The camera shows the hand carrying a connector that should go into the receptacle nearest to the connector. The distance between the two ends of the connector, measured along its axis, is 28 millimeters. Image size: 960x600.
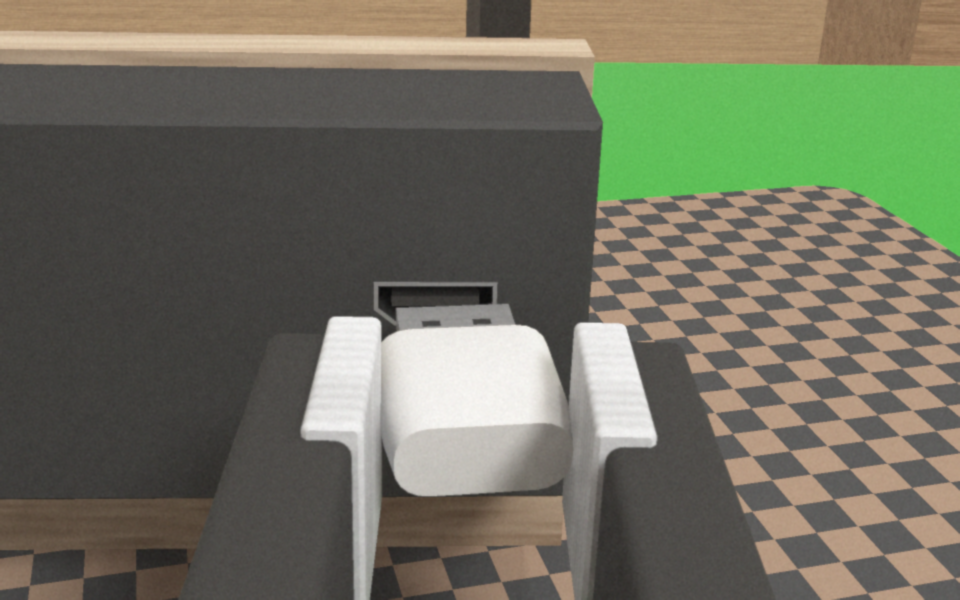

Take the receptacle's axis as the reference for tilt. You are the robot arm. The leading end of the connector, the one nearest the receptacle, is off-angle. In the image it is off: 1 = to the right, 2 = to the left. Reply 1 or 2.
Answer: 2
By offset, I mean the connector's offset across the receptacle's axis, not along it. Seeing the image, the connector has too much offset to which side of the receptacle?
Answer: The right
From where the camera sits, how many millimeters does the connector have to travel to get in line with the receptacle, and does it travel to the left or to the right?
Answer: 2.0 mm, to the left
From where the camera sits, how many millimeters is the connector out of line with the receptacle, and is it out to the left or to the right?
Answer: 2.0 mm, to the right
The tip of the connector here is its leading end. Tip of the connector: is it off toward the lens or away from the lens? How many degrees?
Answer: Toward the lens, 4°
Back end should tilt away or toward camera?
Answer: toward
